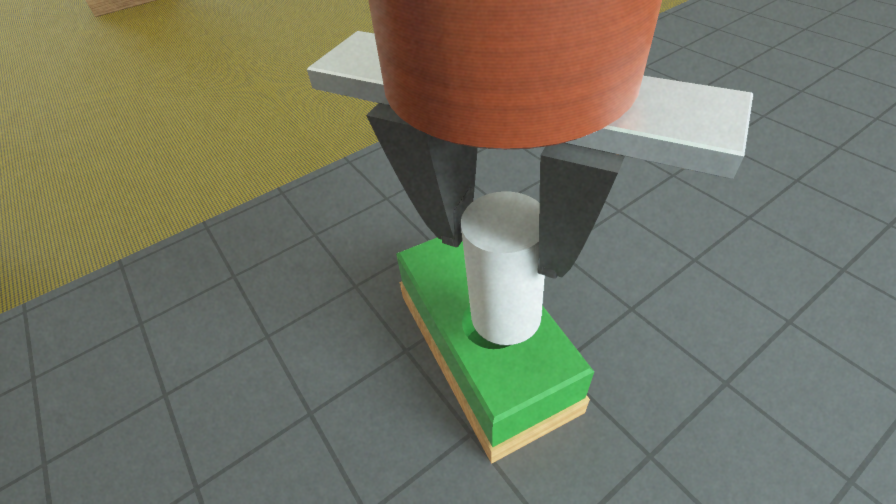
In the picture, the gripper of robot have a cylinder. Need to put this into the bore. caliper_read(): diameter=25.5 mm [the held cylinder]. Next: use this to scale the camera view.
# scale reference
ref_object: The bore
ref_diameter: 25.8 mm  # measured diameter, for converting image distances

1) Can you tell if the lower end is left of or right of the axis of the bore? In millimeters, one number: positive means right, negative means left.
4.7
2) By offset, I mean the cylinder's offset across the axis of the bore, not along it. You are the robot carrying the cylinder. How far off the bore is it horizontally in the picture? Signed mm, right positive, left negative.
+4.7 mm
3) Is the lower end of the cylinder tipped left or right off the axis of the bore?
Right
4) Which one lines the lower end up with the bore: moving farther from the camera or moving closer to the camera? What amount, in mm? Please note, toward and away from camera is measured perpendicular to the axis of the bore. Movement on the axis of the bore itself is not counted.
Farther, 8.7 mm
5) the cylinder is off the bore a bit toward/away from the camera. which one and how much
toward, 8.7 mm
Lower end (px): (505, 314)
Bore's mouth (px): (493, 321)
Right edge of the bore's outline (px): (525, 322)
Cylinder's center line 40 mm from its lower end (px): (504, 240)
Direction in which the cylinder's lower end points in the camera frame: [0.10, 0.66, 0.74]
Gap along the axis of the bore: 17.9 mm
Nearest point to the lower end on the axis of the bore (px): (493, 295)
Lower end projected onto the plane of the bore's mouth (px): (504, 340)
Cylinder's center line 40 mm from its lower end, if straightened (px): (509, 239)
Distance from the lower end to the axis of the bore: 9.9 mm
